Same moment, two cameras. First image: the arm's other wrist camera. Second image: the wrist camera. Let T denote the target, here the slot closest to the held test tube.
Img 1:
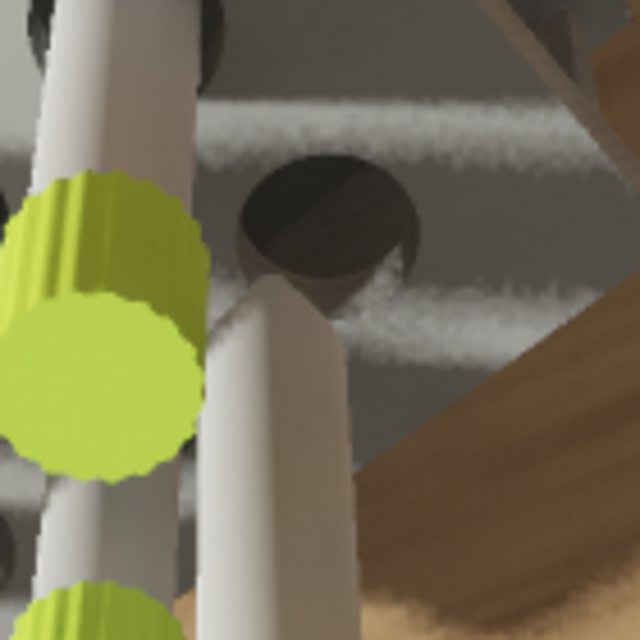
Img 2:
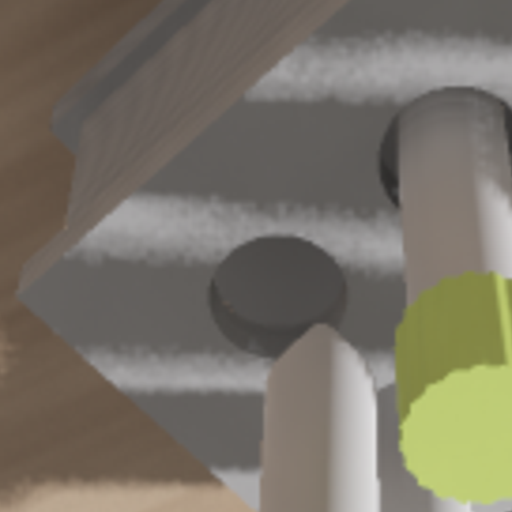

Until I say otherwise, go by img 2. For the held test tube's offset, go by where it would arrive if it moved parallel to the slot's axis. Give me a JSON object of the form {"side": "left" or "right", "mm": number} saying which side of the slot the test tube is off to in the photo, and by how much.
{"side": "right", "mm": 4.3}
